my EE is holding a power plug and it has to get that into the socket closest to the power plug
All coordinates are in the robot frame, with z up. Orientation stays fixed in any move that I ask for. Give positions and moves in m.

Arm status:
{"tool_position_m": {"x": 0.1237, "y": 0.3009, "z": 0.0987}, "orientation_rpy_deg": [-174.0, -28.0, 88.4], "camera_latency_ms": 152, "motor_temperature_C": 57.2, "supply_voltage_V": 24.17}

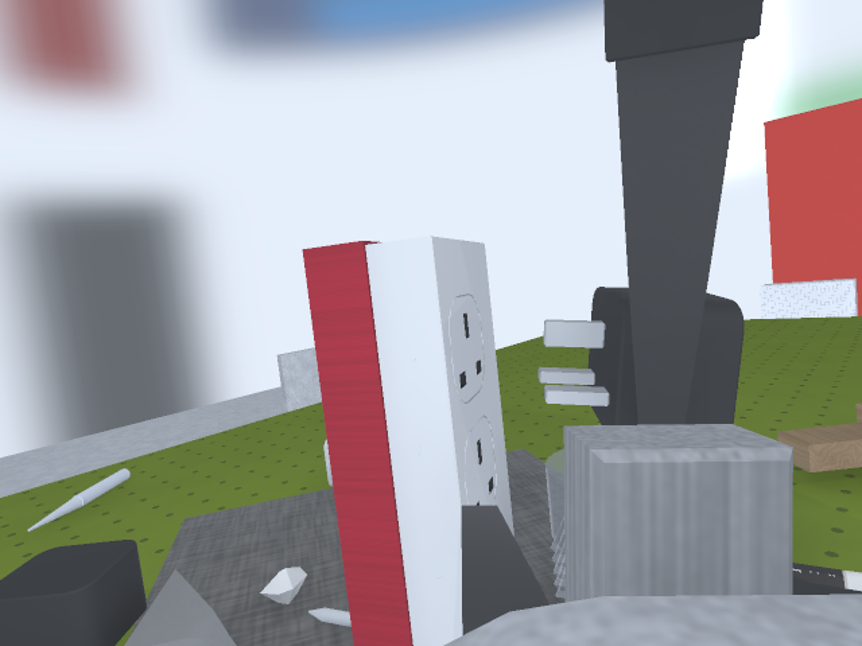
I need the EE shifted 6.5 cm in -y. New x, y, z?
{"x": 0.1237, "y": 0.2359, "z": 0.0987}
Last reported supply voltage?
24.17 V
